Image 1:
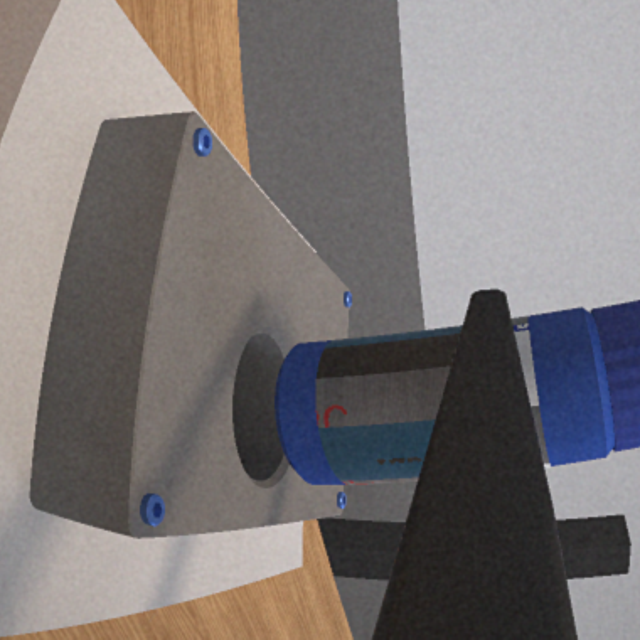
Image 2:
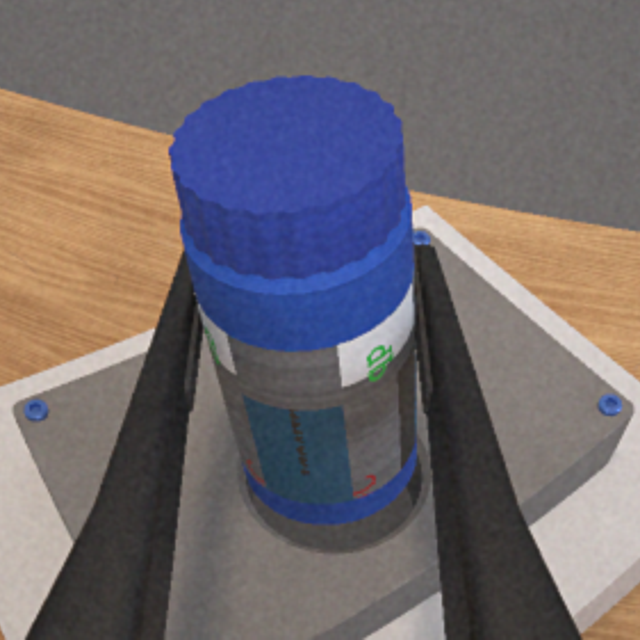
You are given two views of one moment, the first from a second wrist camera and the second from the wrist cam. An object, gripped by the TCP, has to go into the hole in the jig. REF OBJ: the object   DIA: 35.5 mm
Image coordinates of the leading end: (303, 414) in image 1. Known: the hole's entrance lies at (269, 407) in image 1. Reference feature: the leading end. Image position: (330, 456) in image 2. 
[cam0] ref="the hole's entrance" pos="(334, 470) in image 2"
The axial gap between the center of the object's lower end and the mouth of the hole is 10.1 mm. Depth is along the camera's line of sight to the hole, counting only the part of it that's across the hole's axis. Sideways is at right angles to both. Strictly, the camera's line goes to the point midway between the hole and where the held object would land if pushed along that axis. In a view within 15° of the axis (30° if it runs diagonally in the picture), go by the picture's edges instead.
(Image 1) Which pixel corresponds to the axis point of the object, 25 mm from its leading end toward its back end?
(401, 407)
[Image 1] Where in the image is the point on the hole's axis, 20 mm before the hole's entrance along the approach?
(344, 411)
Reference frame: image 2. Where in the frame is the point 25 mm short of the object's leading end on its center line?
(320, 387)
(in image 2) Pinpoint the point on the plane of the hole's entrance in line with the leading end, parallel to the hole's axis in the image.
(329, 479)
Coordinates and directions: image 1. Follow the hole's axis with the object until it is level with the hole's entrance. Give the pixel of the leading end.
(265, 411)
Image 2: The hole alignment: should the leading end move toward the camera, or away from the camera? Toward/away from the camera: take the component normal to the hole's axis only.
away
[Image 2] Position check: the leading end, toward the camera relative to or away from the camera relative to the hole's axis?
toward
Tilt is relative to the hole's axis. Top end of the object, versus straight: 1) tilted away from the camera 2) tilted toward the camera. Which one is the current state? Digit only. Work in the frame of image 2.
1
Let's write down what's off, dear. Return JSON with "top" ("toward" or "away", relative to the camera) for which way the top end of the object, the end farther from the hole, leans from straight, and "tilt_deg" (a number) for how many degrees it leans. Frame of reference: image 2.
{"top": "away", "tilt_deg": 2}
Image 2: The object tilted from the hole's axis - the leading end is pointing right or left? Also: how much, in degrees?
6° right
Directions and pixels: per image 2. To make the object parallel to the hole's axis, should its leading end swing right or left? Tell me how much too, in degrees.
6° left
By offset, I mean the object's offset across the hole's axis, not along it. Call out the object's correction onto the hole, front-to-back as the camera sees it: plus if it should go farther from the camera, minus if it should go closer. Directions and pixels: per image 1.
+2.4 mm
